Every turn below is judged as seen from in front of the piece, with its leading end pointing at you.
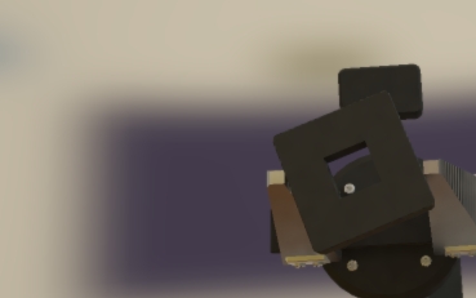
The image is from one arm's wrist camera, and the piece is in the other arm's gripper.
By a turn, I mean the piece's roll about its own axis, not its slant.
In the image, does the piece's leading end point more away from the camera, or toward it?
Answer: toward

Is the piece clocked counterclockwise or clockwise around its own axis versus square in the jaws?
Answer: counterclockwise
